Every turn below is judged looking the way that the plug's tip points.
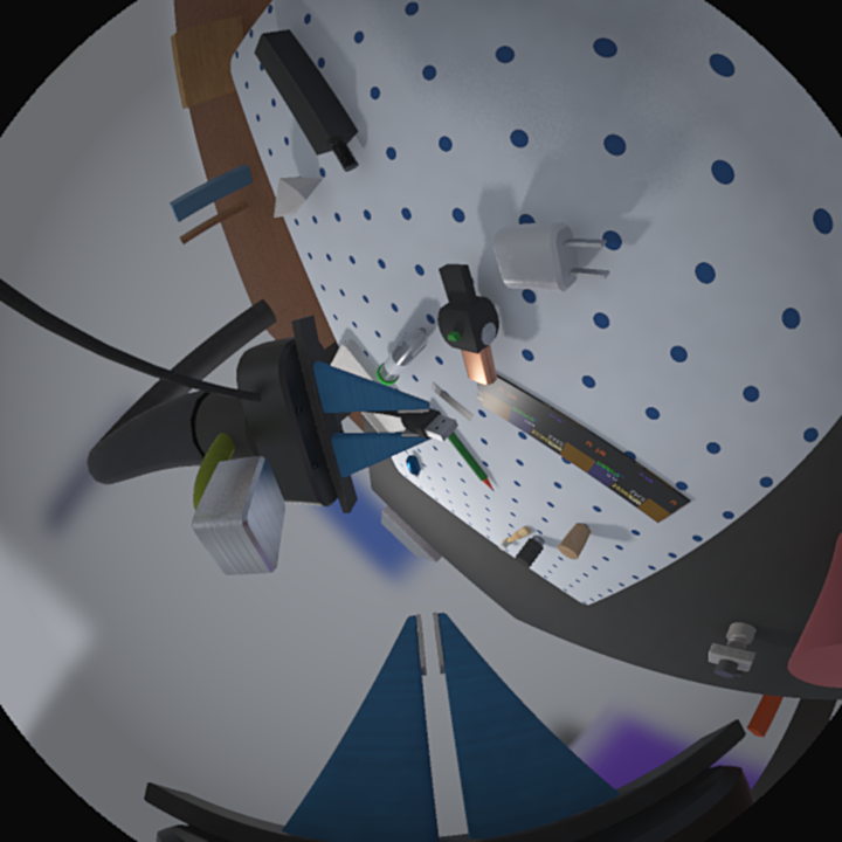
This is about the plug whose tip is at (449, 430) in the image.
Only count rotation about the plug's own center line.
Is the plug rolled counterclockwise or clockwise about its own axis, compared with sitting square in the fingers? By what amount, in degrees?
Clockwise, 20°

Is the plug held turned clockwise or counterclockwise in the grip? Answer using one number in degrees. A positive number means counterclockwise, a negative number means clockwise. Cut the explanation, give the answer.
-20
